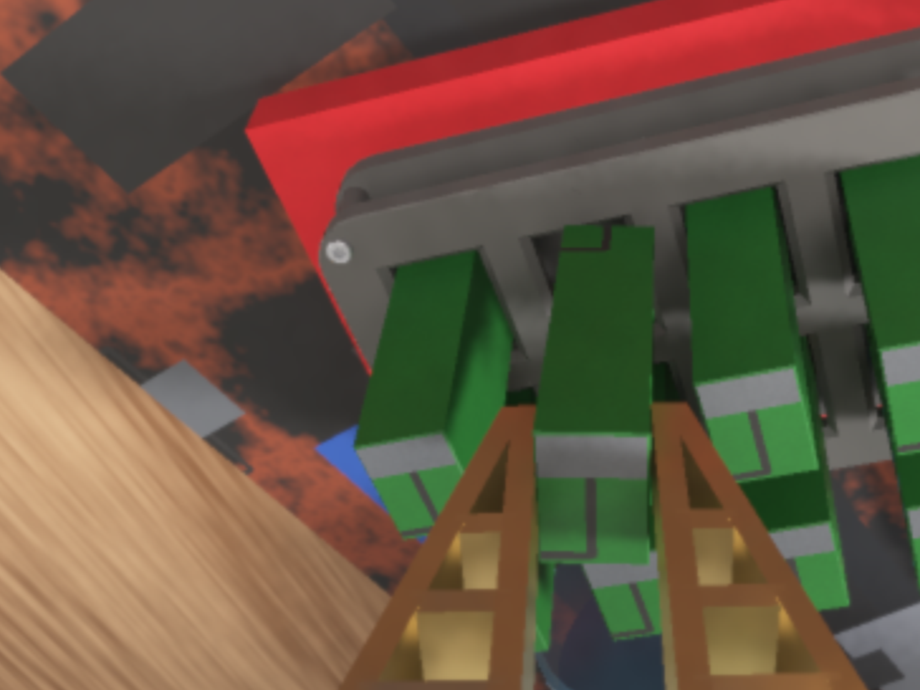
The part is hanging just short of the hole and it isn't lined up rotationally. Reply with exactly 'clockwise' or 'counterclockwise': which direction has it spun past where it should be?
clockwise
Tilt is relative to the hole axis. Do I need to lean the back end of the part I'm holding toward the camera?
No.
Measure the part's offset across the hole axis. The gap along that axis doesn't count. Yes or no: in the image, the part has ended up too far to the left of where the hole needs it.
No
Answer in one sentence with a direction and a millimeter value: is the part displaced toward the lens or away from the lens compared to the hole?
It is displaced 7.7 mm toward the lens.
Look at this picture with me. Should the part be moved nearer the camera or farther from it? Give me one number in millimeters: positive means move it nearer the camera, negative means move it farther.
-7.7 mm
